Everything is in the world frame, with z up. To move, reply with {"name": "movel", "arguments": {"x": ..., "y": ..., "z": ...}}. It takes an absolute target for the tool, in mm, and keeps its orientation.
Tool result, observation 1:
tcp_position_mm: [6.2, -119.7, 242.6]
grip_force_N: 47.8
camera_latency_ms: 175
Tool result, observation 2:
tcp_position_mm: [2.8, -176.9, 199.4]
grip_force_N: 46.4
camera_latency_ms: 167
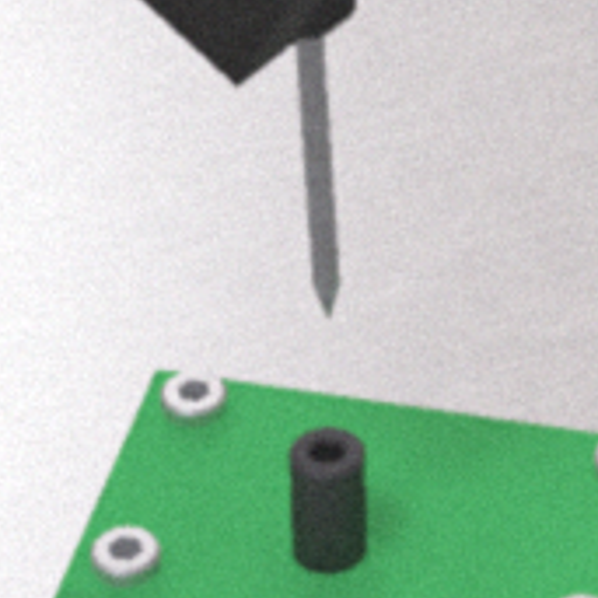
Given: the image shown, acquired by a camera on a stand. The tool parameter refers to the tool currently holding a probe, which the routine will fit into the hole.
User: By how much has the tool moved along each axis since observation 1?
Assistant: [-3.4, -57.2, -43.2]

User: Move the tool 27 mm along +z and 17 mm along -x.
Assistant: {"name": "movel", "arguments": {"x": -14.2, "y": -176.9, "z": 226.4}}

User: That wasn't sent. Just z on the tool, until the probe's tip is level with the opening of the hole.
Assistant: {"name": "movel", "arguments": {"x": 2.8, "y": -176.9, "z": 183.7}}
